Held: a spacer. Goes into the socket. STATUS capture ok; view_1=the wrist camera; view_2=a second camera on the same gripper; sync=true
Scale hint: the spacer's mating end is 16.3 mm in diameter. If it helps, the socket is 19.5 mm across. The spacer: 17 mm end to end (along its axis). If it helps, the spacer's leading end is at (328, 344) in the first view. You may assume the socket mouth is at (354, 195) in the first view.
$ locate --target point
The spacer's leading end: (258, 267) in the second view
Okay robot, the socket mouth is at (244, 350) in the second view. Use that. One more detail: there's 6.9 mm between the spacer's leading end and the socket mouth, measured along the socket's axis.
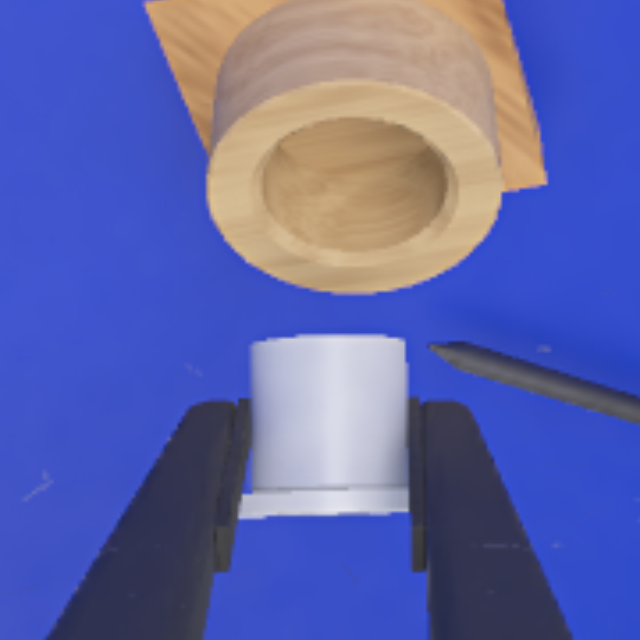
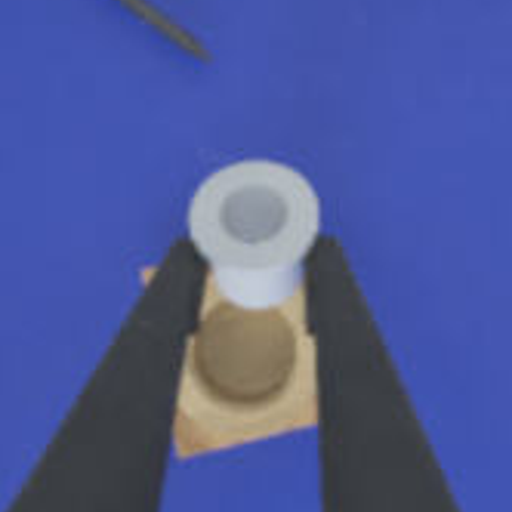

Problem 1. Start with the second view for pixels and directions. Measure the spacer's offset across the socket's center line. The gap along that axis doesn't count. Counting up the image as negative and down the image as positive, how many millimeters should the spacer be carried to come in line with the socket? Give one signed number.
+15.2 mm
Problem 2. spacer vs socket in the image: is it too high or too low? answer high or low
high
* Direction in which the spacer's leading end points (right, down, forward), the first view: [-0.03, -0.95, 0.31]
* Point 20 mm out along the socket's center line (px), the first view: (354, 345)
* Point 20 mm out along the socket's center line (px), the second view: (237, 365)
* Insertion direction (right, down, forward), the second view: [0.01, 0.22, 0.97]
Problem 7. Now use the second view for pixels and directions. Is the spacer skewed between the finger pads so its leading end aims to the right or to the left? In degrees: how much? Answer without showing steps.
1° right
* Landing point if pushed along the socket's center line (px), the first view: (329, 295)
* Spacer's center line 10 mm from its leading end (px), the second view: (256, 236)
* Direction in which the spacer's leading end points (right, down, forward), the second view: [0.03, 0.73, 0.68]
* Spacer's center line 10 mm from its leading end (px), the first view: (330, 441)
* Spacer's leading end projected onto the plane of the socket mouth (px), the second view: (260, 266)
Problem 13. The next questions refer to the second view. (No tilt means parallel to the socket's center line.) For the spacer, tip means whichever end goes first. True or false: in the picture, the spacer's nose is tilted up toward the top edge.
False
